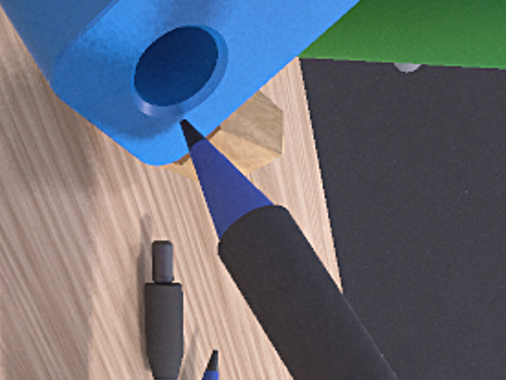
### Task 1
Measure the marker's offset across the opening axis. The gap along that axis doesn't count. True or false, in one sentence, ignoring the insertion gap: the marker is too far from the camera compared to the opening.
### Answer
True, it is too far from the camera.
